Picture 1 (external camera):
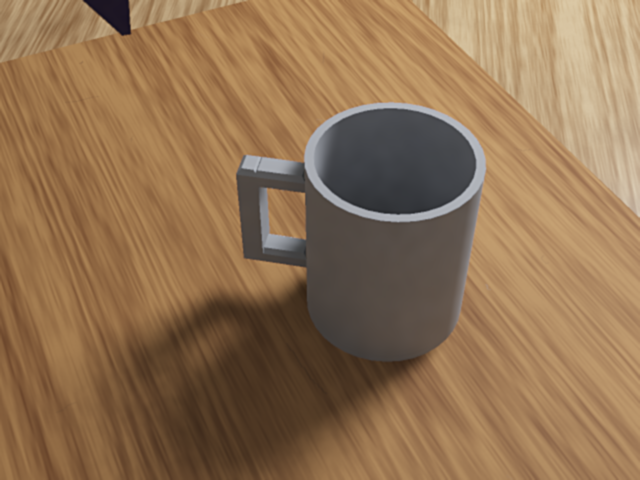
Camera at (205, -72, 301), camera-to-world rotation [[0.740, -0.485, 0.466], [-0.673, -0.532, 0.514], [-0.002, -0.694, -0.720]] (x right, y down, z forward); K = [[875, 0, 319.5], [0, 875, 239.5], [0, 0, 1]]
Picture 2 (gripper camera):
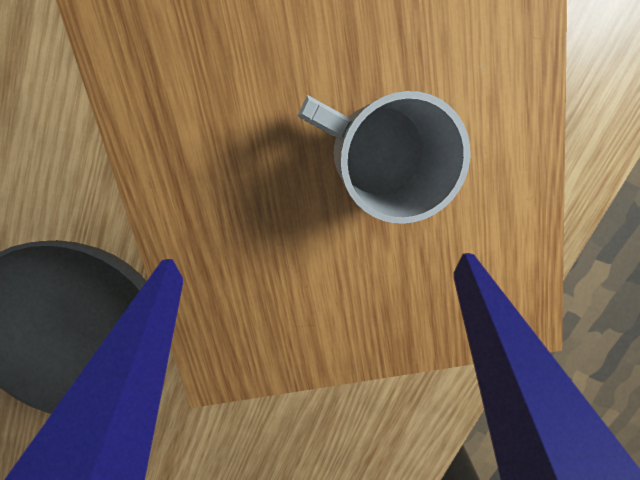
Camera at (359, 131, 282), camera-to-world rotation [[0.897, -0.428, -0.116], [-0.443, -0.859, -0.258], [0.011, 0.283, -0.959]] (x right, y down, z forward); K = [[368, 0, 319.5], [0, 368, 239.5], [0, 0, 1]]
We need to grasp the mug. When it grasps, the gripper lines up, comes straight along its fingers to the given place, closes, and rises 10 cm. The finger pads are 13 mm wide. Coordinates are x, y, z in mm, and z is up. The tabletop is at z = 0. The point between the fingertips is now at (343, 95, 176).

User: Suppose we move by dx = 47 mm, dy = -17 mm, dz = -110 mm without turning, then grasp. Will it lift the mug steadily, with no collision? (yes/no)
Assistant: yes

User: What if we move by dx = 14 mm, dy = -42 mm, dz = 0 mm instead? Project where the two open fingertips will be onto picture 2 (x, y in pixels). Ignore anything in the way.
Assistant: (283, 356) and (542, 350)

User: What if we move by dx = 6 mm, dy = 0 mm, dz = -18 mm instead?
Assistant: (211, 242) and (456, 237)
